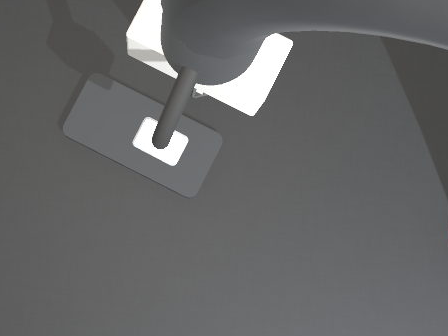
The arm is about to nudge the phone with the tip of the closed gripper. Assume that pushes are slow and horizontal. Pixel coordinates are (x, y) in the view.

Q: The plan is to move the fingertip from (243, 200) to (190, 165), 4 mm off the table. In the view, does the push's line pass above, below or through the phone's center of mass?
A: Through it

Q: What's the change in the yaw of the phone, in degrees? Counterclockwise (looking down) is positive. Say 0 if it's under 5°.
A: 0
